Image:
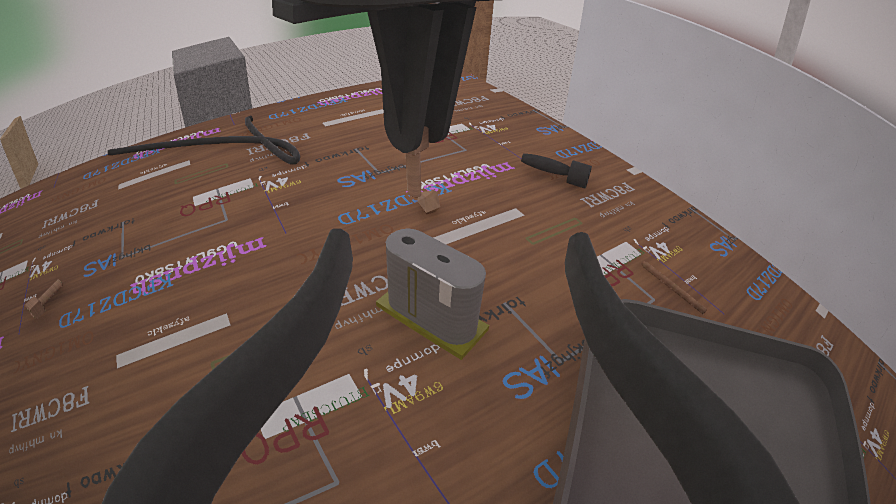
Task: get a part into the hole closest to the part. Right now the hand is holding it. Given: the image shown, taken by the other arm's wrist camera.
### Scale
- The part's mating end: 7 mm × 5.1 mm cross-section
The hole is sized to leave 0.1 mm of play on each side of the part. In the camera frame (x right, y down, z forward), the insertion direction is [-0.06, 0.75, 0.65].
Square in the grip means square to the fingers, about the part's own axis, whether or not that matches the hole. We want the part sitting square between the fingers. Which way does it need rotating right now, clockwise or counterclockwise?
It needs rotating clockwise, by 11.3°.

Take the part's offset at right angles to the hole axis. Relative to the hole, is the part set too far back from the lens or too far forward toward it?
Too far forward toward the lens, 2 mm.

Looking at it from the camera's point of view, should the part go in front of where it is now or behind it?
behind

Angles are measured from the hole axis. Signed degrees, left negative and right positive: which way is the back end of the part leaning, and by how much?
-2.6°

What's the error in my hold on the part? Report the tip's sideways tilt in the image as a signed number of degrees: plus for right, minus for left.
2.6°

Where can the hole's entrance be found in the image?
(408, 240)

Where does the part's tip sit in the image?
(414, 194)

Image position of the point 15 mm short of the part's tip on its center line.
(413, 164)

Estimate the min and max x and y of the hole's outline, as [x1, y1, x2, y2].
[401, 236, 414, 244]

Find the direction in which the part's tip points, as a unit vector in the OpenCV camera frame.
[-0.01, 0.78, 0.63]

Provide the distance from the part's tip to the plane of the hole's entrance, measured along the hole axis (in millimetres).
28

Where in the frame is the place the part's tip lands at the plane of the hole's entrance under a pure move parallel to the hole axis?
(413, 243)

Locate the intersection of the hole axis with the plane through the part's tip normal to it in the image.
(408, 191)

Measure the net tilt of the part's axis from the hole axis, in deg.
3.5
